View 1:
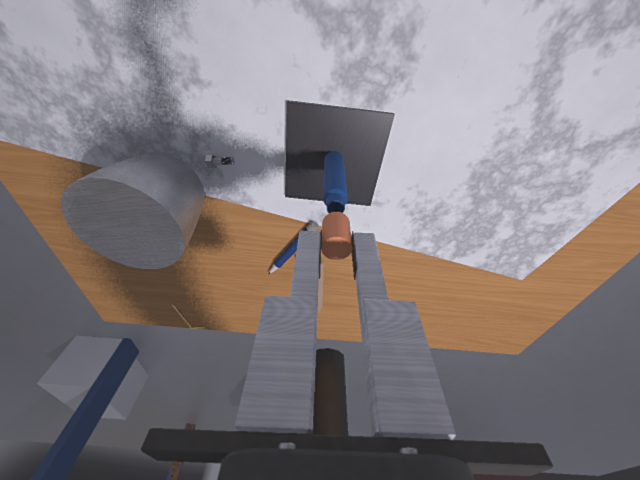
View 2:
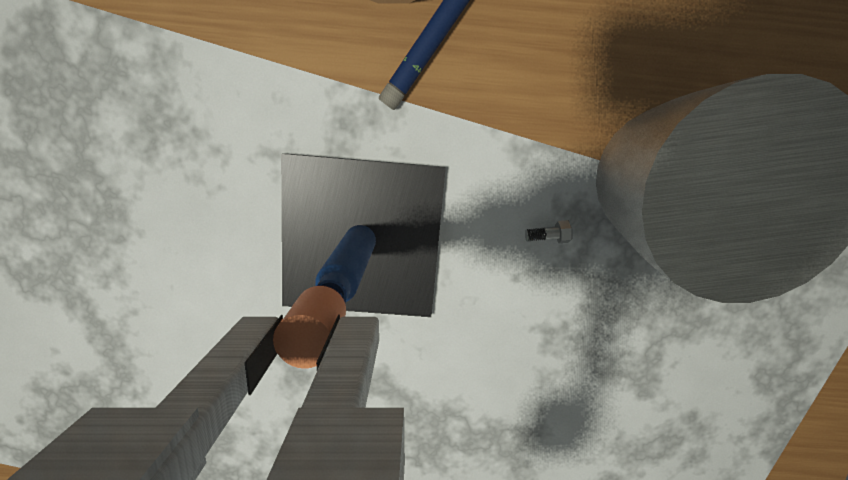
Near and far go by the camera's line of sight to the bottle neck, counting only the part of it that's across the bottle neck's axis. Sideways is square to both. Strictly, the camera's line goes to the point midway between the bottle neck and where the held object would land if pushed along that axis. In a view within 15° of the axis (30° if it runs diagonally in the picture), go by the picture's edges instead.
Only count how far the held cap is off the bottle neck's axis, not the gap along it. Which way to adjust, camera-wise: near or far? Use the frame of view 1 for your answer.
Near.
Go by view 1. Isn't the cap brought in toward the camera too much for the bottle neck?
No
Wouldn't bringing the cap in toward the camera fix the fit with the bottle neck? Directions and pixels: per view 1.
Yes
